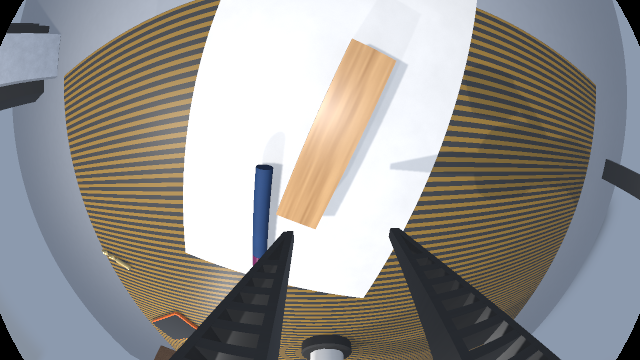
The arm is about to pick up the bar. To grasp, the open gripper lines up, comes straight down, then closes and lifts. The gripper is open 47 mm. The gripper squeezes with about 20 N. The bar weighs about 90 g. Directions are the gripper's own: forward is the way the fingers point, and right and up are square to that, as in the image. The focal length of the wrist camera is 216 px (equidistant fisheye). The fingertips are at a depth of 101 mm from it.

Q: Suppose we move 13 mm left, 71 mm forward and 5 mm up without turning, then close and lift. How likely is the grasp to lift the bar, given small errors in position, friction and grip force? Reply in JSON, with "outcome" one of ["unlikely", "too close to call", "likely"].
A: {"outcome": "unlikely"}

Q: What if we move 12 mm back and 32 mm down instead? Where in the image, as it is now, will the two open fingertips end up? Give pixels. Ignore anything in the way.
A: (296, 297) and (385, 293)

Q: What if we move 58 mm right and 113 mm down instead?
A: (377, 339) and (428, 330)

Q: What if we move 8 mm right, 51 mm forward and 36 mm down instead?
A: (313, 235) and (374, 233)

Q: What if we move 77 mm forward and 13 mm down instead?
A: (304, 195) and (361, 194)

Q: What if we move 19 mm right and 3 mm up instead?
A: (333, 229) and (424, 224)

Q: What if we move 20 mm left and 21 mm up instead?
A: (246, 197) and (351, 196)

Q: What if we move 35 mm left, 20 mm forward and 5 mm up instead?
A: (237, 207) and (317, 207)

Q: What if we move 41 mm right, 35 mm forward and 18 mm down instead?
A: (362, 225) and (424, 221)
